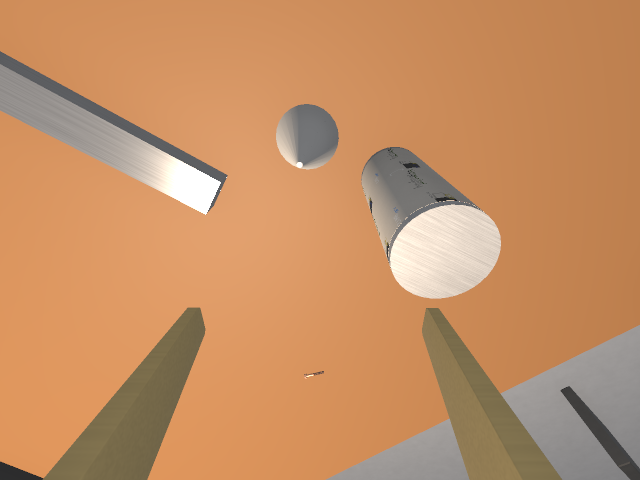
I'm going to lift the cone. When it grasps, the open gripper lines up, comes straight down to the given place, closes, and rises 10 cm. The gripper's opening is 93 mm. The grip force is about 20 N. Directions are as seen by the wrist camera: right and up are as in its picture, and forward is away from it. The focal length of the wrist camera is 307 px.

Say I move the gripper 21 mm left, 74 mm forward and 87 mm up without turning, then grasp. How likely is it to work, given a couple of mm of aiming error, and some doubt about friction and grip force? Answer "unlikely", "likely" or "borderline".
likely

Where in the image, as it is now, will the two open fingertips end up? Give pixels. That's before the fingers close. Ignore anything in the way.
(213, 160) and (353, 159)

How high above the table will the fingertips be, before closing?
60 mm

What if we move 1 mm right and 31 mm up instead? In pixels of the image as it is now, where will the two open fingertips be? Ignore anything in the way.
(206, 246) and (426, 245)

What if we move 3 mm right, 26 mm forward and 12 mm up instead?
(228, 282) and (413, 282)

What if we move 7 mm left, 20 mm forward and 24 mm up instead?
(203, 259) and (394, 258)

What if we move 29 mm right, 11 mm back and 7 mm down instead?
(266, 345) and (508, 346)

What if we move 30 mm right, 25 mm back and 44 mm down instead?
(263, 467) and (538, 469)

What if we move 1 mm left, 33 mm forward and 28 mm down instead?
(224, 356) and (400, 356)

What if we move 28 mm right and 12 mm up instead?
(269, 291) and (490, 291)

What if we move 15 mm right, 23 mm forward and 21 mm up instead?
(251, 264) and (438, 264)
